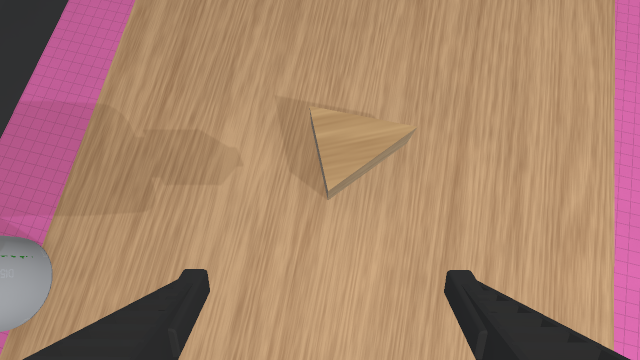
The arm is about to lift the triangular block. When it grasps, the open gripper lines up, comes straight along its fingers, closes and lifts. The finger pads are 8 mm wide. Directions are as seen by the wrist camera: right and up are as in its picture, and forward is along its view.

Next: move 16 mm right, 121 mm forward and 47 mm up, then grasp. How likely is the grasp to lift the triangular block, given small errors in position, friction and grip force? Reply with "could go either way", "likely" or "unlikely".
could go either way
